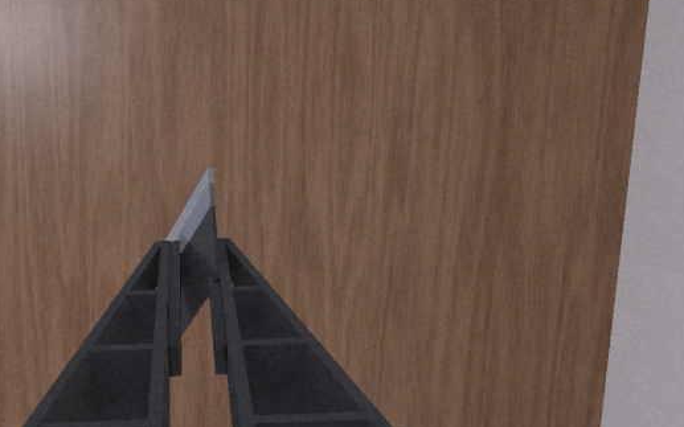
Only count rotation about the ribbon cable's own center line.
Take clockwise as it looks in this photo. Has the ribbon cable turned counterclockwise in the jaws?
no
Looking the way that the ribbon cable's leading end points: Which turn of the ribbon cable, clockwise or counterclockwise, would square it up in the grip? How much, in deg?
counterclockwise, 25°
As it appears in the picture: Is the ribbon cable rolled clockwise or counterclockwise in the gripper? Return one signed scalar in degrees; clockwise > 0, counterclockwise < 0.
25
